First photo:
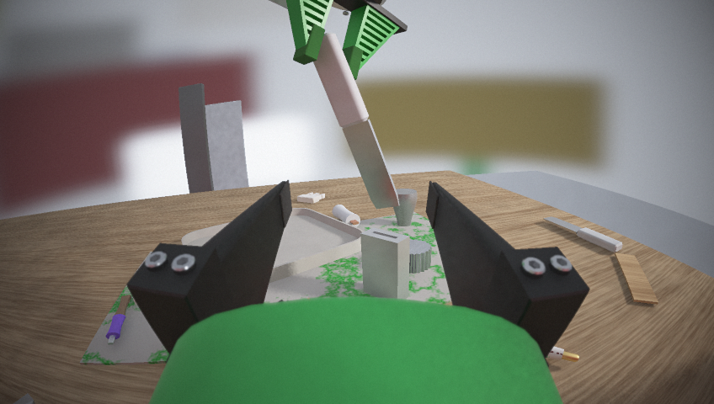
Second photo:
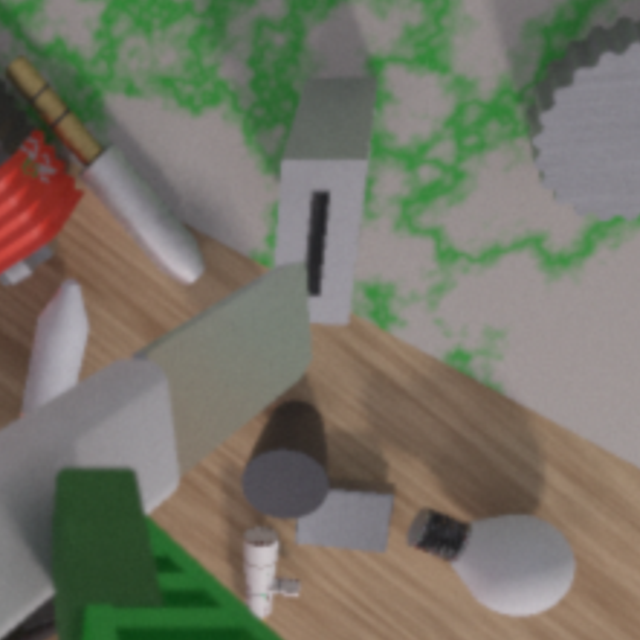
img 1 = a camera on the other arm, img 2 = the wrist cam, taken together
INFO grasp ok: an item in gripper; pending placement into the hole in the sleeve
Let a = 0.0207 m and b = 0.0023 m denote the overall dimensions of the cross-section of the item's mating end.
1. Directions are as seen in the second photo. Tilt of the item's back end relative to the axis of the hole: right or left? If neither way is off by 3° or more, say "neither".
left
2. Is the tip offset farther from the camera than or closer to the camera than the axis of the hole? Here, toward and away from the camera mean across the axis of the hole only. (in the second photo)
farther
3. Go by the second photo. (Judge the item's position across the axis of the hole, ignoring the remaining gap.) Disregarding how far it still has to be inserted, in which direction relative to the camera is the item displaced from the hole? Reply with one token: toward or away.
away
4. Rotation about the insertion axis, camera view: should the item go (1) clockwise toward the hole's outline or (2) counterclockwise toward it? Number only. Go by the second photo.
1
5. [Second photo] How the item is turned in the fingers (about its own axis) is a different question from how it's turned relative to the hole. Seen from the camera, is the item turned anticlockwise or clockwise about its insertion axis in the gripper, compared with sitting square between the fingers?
Anticlockwise
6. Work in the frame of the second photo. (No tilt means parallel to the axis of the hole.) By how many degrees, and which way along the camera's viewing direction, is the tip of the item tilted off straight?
9° away from the camera
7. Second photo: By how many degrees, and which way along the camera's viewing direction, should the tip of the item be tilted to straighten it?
9° toward the camera
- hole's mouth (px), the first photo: [384, 234]
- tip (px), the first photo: [387, 207]
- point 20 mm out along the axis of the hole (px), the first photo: [383, 208]
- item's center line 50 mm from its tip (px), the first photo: [362, 140]
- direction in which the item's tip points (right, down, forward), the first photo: [0.37, 0.87, 0.33]
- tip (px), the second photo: [305, 310]
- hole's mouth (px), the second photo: [316, 245]
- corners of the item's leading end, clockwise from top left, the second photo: [299, 261], [305, 260], [312, 358], [306, 359]
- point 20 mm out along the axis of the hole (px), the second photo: [306, 290]
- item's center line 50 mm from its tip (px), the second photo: [185, 397]
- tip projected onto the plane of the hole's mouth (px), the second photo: [315, 261]
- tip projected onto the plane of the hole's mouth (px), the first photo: [388, 235]
